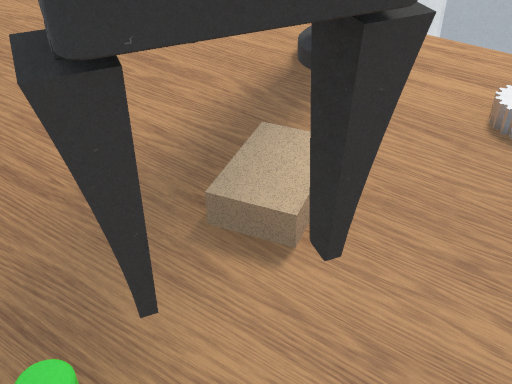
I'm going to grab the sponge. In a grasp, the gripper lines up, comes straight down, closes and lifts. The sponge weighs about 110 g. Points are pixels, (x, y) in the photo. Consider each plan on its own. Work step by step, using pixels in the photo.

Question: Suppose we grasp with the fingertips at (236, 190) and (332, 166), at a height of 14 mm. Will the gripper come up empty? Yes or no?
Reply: Way in: a finger hits the sponge at (231, 183).
Answer: Yes

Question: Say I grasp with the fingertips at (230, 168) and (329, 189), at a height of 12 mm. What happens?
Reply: Way in: clear.
The fingers overlap it by 13 mm from their tips.
Width at the pads: 58 mm
Once gripped, the pads press on it head-on.
Weight: about 110 g
Center of mass: (277, 179), 2 mm horizontally from the middle of where it's gripped
The pads can hold that.
Answer: It's held firmly, and lifts cleanly.

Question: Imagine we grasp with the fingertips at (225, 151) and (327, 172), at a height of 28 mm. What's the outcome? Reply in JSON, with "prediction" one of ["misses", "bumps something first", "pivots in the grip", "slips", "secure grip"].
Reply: Way in: clear.
Between the pads: nothing. They close 2 mm short of it.
Answer: {"prediction": "misses"}

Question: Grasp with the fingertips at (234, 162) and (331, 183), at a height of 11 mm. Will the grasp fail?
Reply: Way in: clear.
The fingers overlap it by 14 mm from their tips.
Width at the pads: 58 mm
Once gripped, the pads press on it head-on.
Weight: about 110 g
Center of mass: (277, 179), 10 mm horizontally from the middle of where it's gripped
The pads can hold that.
Answer: No

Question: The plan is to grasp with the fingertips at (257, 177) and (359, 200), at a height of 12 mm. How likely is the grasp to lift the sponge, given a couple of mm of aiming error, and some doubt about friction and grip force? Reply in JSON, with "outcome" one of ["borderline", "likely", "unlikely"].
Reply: Way in: a finger hits the sponge at (245, 164).
Answer: {"outcome": "unlikely"}
